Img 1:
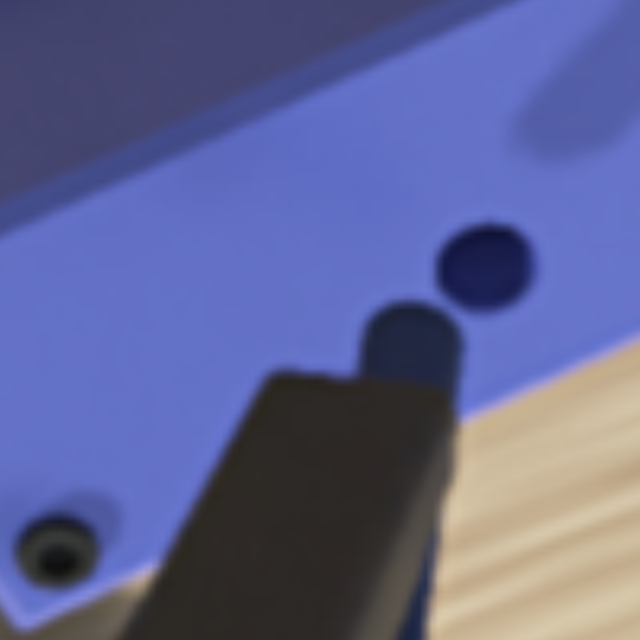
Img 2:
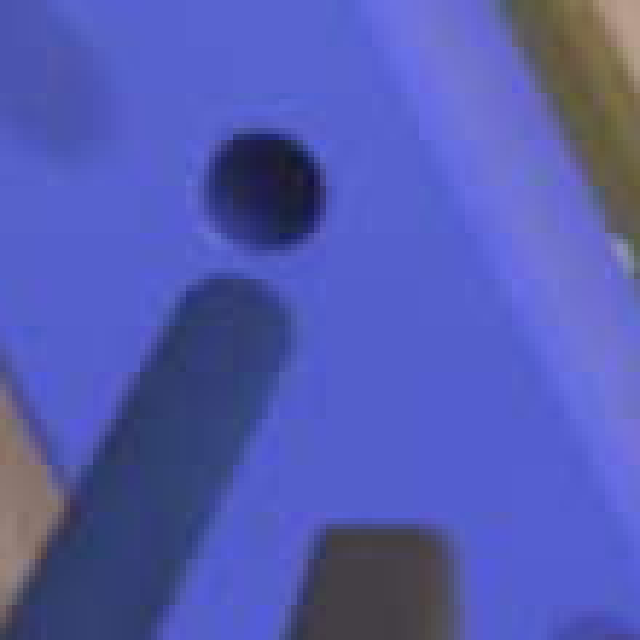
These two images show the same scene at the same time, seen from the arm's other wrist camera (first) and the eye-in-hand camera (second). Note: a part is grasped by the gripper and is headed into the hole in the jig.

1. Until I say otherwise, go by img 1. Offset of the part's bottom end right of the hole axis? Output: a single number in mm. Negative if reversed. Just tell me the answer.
-5.7
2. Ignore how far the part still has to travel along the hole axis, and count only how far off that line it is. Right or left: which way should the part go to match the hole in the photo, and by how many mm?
Right, 5.7 mm
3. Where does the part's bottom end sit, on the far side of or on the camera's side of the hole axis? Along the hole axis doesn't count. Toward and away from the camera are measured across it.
Camera's side
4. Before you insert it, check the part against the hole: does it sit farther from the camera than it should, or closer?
Closer
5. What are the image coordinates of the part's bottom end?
(413, 344)
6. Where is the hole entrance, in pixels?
(487, 269)
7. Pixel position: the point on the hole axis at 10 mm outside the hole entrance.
(514, 350)
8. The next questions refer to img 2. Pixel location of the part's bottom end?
(233, 330)
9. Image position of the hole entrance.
(260, 192)
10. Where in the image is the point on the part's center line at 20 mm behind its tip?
(147, 498)
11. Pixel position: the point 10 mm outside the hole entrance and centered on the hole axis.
(225, 220)
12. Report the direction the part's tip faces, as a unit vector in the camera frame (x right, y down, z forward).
[-0.01, -0.42, 0.91]
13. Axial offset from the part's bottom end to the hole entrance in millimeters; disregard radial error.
8.6 mm
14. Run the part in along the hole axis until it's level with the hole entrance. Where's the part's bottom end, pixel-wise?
(263, 303)
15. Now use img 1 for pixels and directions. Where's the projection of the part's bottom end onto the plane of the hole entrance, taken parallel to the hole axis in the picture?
(392, 273)
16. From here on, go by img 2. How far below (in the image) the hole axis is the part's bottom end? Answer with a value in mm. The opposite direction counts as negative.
5.9
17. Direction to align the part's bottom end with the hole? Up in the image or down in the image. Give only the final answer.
Up
